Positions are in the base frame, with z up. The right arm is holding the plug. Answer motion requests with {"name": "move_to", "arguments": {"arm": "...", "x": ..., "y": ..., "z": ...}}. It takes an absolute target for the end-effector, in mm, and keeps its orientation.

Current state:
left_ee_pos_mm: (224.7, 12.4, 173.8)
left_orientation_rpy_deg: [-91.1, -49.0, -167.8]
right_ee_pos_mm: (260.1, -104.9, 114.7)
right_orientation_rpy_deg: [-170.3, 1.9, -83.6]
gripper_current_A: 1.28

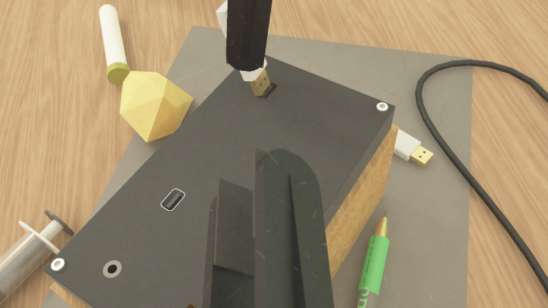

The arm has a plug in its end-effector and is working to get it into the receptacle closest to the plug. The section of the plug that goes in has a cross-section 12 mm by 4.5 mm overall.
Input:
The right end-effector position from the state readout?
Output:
(260.1, -104.9, 114.7)

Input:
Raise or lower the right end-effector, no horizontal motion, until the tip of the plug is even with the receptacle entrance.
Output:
{"name": "move_to", "arguments": {"arm": "right", "x": 260.1, "y": -104.9, "z": 113.6}}
